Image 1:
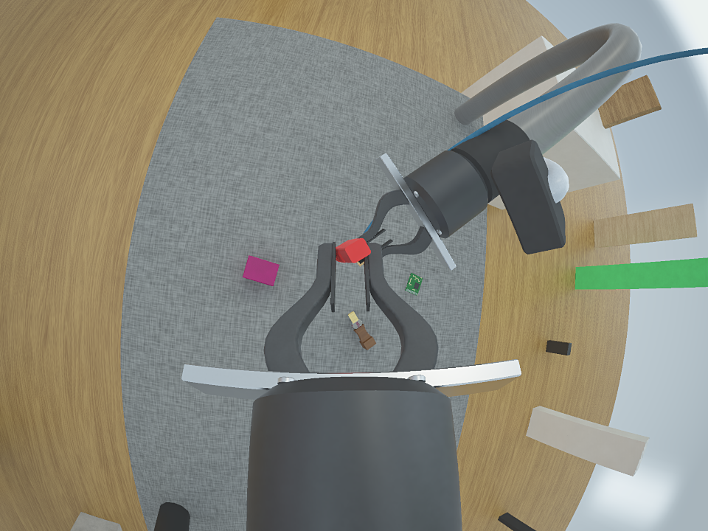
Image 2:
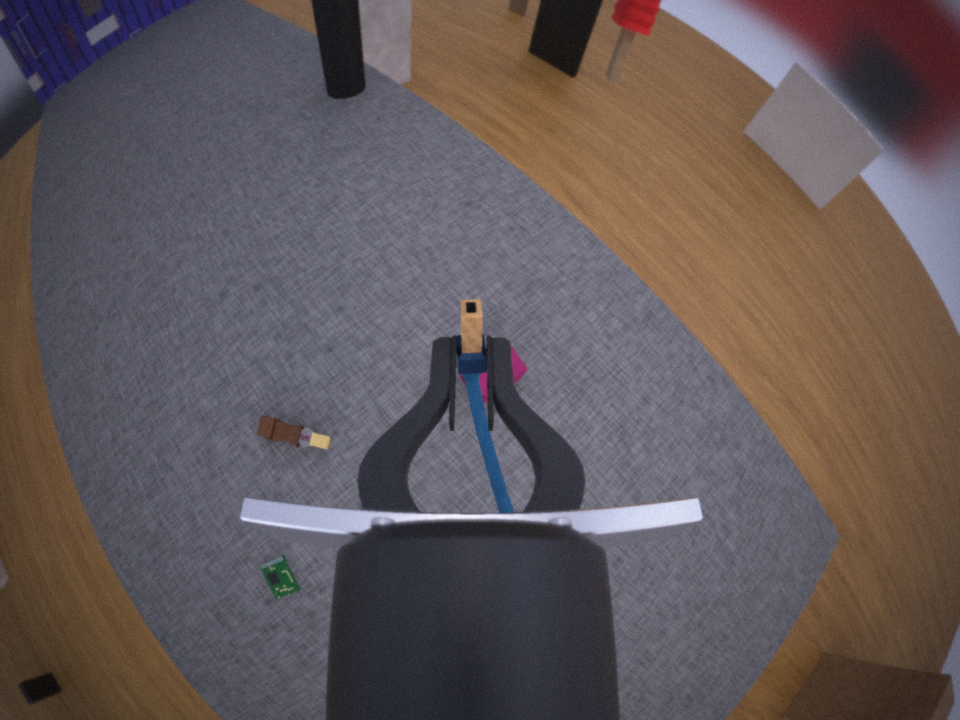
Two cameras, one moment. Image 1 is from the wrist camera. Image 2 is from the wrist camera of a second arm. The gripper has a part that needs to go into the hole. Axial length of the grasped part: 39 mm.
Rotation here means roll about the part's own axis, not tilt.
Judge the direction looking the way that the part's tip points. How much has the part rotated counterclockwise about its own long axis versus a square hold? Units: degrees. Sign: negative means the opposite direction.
30
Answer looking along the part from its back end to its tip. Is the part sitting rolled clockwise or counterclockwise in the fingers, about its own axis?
counterclockwise
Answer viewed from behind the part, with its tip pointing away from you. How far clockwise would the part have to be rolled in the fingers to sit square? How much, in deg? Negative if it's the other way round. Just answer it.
30
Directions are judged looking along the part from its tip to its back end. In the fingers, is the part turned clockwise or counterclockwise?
clockwise
